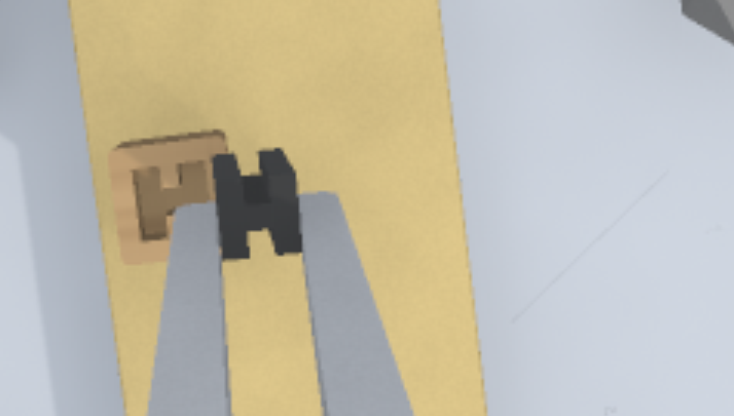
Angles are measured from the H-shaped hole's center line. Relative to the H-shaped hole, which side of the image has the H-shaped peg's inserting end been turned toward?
Left

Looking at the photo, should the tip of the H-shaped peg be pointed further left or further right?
It should be pointed further right.

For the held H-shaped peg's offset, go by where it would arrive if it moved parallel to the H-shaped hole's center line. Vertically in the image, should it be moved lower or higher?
Lower

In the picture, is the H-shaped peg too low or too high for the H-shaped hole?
It's too high in the picture.

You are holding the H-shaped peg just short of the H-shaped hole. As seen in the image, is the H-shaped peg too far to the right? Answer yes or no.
Yes

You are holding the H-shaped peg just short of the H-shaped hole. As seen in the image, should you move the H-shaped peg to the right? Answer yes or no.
No

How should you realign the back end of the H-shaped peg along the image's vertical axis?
Tilt it up
